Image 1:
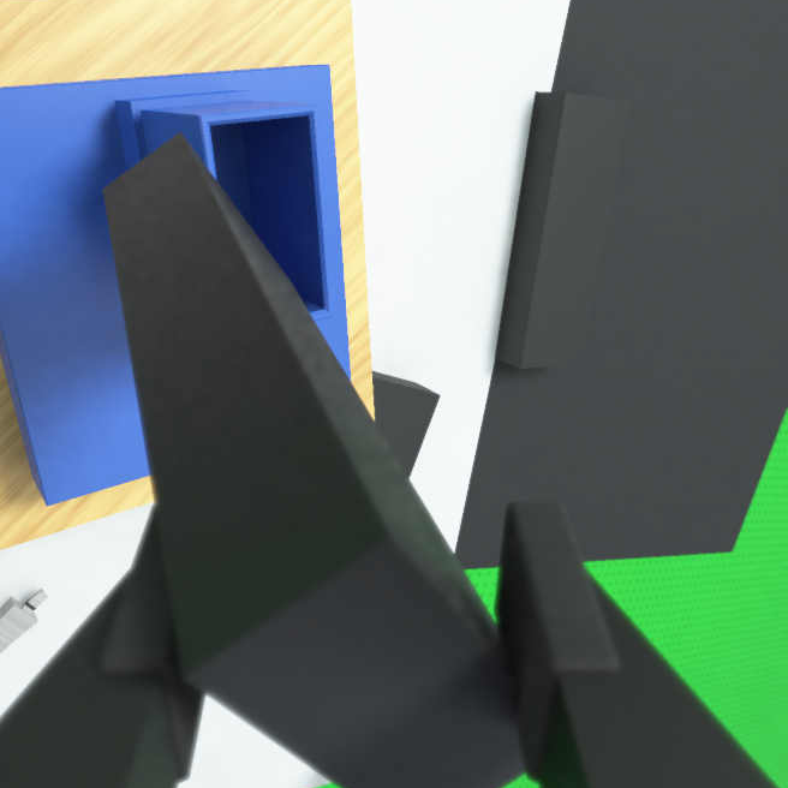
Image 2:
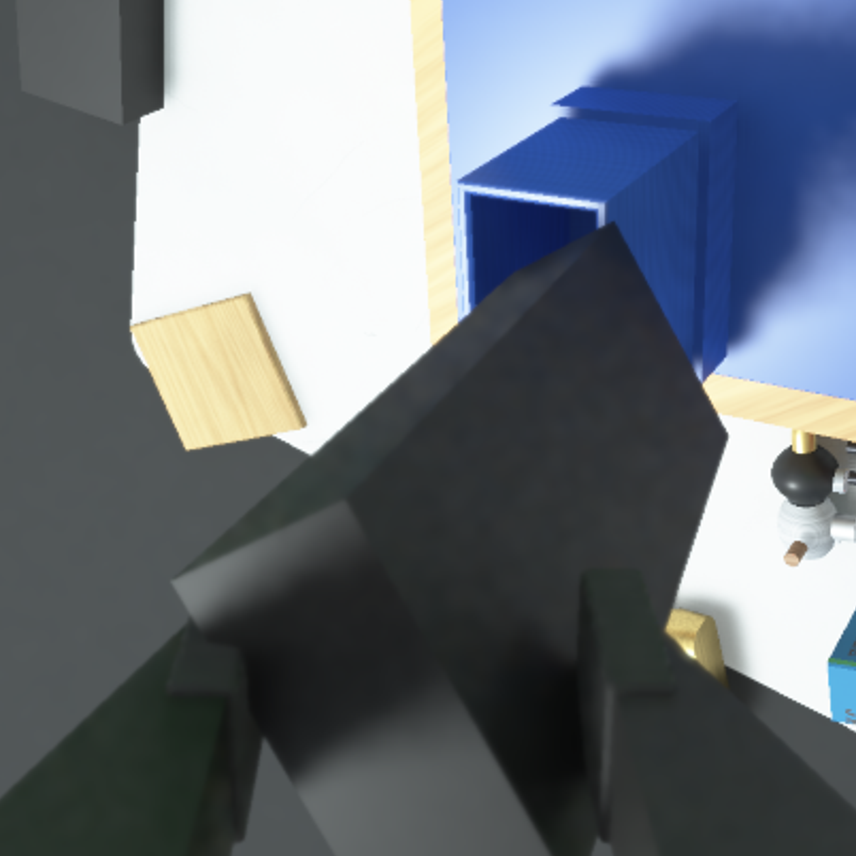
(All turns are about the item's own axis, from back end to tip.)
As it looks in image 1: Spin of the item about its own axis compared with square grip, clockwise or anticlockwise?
Anticlockwise

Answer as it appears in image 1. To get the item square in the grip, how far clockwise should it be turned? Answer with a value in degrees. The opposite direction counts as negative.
31

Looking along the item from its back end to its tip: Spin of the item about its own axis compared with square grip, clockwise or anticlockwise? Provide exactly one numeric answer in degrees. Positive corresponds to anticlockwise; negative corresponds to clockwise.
31

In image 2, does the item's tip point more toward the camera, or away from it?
Away
